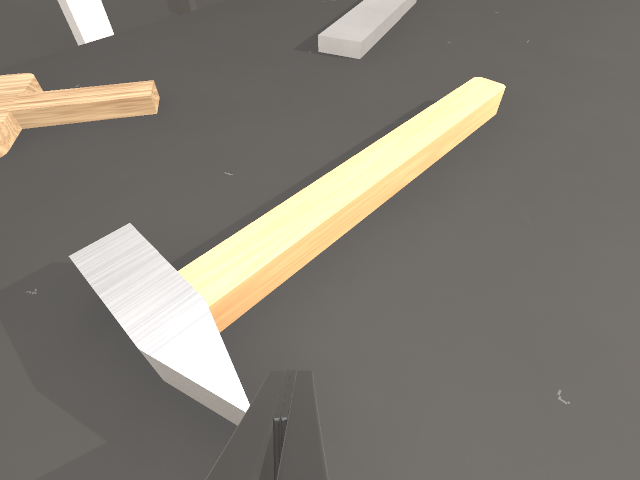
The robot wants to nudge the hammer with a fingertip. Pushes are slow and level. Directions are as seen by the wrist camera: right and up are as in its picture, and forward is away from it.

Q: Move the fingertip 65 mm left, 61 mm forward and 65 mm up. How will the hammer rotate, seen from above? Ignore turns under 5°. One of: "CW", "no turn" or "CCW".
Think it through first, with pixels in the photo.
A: The push goes from (291, 393) to (171, 214).
In the photo, it goes mostly up.
The center of mass is at (202, 287).
The push's line passes right of the center of mass.
Pushing up, right of the center of mass, turns it counterclockwise.
Answer: CCW

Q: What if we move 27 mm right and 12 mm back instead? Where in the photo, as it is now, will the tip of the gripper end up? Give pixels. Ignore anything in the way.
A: (375, 409)

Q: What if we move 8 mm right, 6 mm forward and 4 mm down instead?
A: (313, 398)

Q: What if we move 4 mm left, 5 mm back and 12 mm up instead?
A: (277, 362)

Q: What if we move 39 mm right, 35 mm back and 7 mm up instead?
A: (439, 422)
